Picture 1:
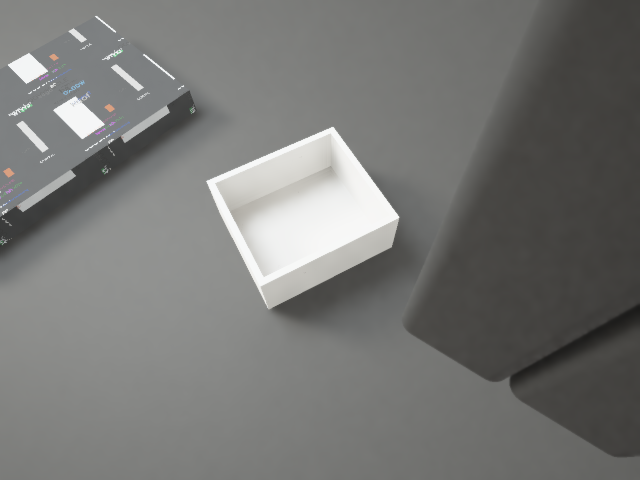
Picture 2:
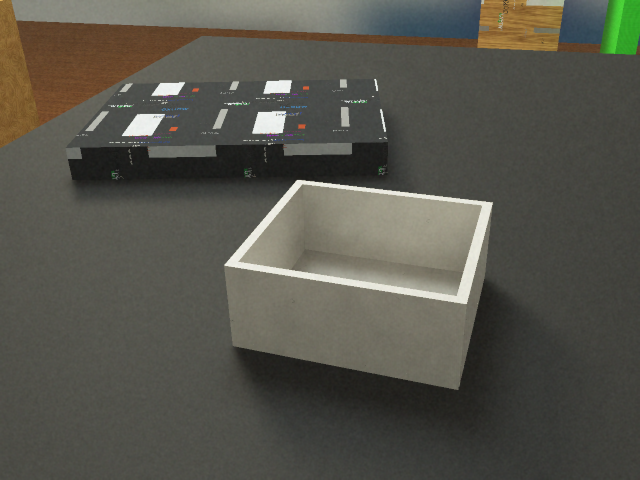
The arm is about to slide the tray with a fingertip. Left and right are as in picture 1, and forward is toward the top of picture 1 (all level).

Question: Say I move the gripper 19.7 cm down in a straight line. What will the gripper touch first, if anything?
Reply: Nothing
